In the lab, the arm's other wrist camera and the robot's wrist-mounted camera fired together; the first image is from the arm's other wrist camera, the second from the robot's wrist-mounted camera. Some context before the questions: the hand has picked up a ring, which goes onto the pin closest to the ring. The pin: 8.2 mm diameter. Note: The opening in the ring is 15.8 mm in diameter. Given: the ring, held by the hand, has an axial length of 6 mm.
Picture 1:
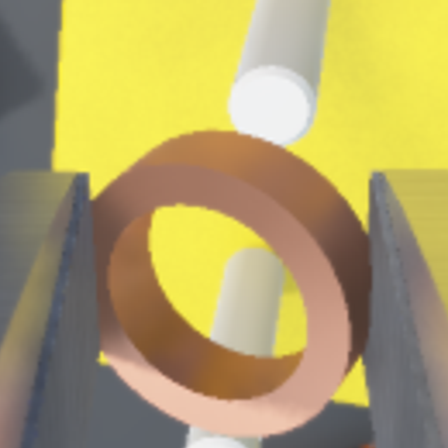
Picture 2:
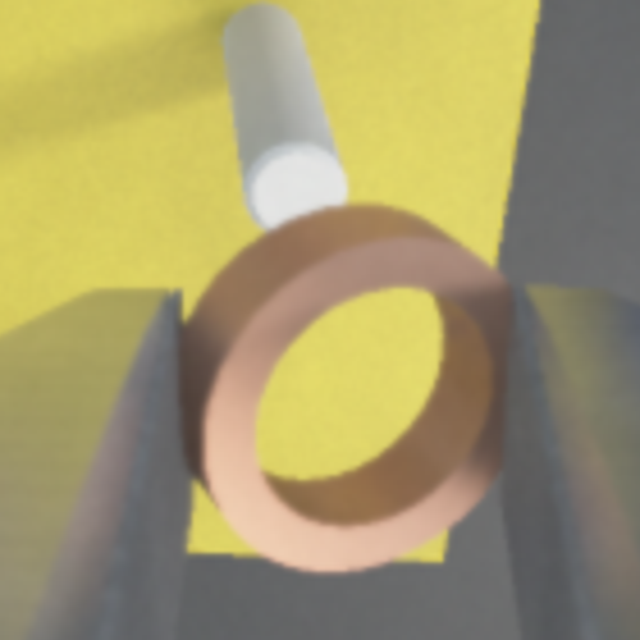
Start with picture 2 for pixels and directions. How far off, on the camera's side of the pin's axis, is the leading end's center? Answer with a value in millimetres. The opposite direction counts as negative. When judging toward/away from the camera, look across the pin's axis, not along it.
0.1
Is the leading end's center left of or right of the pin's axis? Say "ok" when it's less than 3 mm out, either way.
ok
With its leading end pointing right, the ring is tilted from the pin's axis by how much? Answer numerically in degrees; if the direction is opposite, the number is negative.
-19
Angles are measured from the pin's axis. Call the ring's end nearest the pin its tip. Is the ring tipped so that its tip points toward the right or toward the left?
Its tip points toward the left.
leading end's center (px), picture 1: (242, 265)
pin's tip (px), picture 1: (271, 110)
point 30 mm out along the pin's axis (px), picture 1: (239, 270)
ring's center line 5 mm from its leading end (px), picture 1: (212, 297)
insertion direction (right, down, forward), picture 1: [0.12, -0.50, 0.86]
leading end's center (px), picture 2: (331, 367)
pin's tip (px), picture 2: (296, 194)
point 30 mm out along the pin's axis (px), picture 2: (335, 374)
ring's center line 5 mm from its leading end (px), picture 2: (367, 402)
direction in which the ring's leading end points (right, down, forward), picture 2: [-0.42, -0.44, 0.79]
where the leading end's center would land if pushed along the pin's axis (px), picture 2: (293, 193)
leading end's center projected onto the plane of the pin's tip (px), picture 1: (273, 110)
